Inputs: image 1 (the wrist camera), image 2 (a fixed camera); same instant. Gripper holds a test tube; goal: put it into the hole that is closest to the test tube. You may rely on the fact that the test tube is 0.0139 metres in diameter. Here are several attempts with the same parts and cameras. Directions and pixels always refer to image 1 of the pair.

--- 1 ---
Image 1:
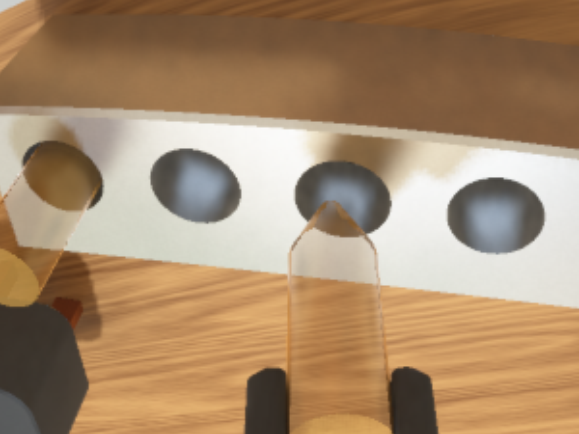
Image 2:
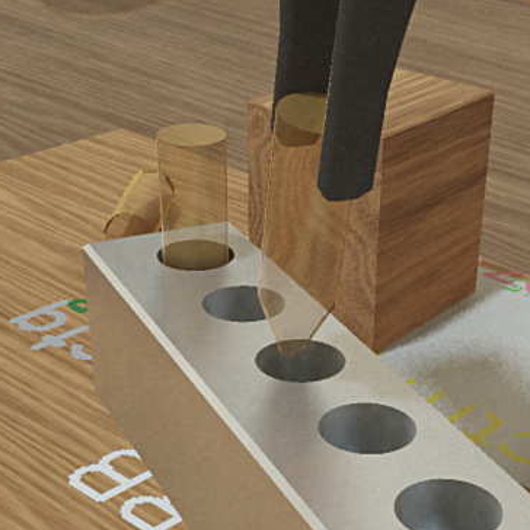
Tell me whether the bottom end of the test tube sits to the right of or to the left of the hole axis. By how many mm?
2 mm left
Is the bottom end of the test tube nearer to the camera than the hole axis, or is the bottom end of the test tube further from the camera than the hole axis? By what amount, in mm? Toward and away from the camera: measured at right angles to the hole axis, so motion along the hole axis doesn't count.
2 mm further
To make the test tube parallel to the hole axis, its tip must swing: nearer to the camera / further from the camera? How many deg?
3 deg nearer
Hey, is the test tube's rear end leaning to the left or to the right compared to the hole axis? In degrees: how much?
10 deg right
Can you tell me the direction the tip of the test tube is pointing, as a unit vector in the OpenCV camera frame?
[0.00, -0.72, 0.69]

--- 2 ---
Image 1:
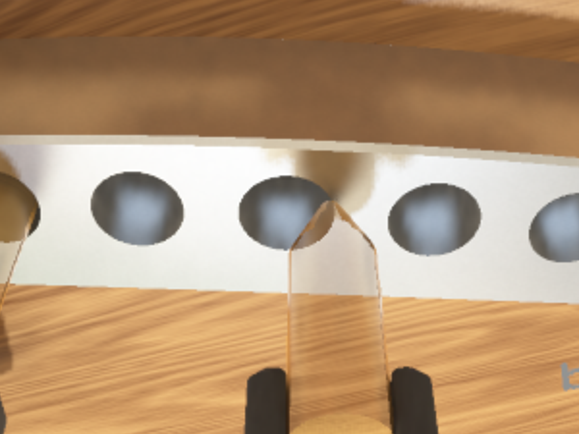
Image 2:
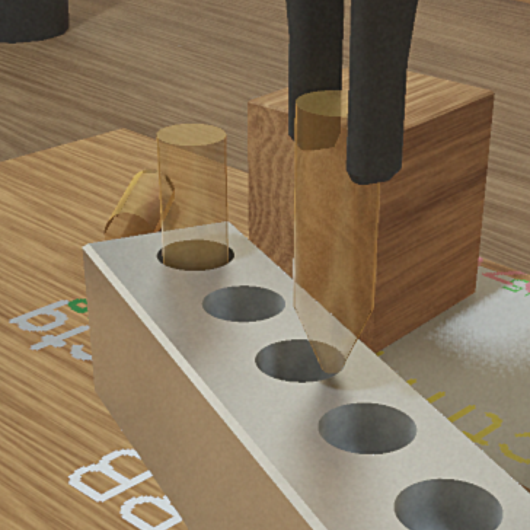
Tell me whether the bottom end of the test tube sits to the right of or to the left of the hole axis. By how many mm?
7 mm right
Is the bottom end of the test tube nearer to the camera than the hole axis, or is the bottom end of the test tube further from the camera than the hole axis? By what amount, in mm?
2 mm nearer
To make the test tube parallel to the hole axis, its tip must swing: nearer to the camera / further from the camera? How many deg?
0 deg
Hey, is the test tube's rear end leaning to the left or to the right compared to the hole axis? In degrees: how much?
0 deg
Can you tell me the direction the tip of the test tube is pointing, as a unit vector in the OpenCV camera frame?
[0.00, -0.72, 0.70]
